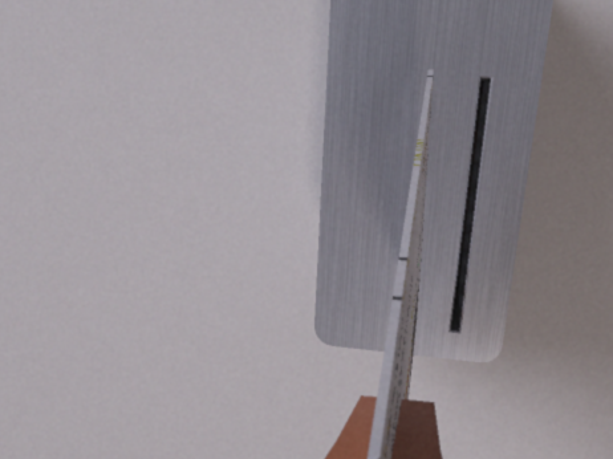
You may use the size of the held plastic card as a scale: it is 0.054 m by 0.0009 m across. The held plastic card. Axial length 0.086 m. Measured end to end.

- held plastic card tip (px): (422,207)
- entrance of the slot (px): (469,212)
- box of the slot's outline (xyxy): [450, 78, 491, 331]
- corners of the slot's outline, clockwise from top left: (480,78), (491,79), (459,331), (450,330)
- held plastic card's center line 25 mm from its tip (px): (413,281)
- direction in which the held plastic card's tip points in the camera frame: [0.10, -0.63, 0.77]
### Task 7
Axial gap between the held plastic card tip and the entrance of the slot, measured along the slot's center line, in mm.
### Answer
Can't tell exactly when looking along the axis: about 5 to 21 mm. A look from the side would settle it.
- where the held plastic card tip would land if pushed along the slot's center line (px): (425,197)
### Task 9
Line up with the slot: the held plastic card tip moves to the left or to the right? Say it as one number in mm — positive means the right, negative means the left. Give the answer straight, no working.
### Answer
10
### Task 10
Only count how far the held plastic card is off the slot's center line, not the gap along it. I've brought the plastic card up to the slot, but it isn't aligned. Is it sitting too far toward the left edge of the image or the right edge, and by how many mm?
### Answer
The left edge, 10 mm
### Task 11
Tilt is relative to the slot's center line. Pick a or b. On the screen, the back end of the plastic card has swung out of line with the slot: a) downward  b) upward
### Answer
a
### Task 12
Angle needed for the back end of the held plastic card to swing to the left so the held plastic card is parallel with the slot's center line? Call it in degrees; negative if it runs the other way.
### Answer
-1
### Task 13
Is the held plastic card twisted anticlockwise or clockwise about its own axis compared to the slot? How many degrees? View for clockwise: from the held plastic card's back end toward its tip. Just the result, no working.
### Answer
1° anticlockwise
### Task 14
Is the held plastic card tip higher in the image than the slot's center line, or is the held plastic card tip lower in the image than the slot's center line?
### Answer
higher
